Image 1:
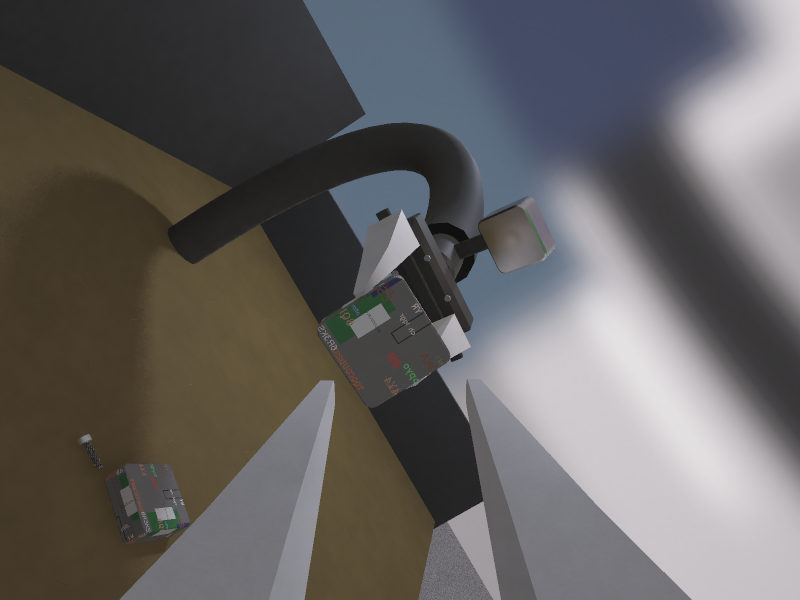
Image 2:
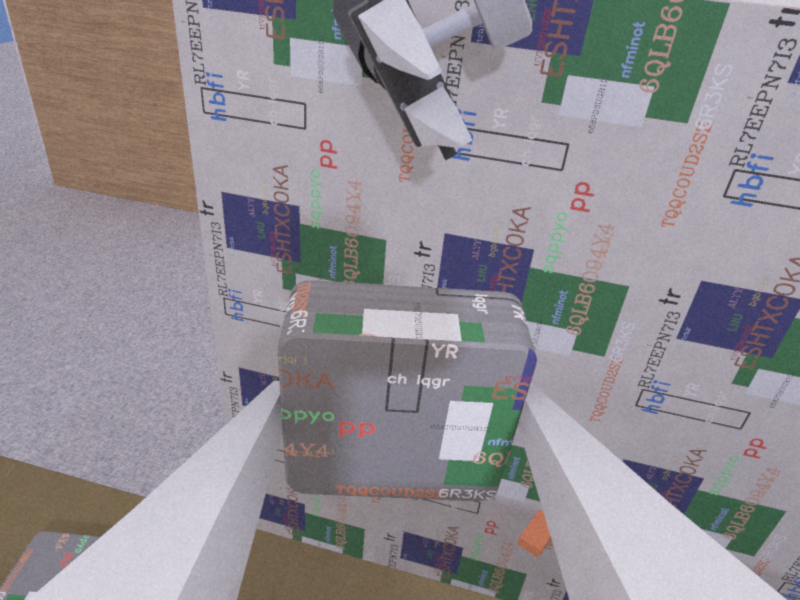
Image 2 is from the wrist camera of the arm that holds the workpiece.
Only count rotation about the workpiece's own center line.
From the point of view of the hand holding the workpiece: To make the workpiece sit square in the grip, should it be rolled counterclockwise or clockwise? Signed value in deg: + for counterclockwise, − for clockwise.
5
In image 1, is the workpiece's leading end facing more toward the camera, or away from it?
toward
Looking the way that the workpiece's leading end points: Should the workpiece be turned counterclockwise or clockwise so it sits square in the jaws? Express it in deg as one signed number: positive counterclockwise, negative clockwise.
5
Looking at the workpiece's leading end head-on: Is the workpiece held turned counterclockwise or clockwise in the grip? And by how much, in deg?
counterclockwise, 5 degrees
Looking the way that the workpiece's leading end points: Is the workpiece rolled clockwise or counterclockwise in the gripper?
clockwise
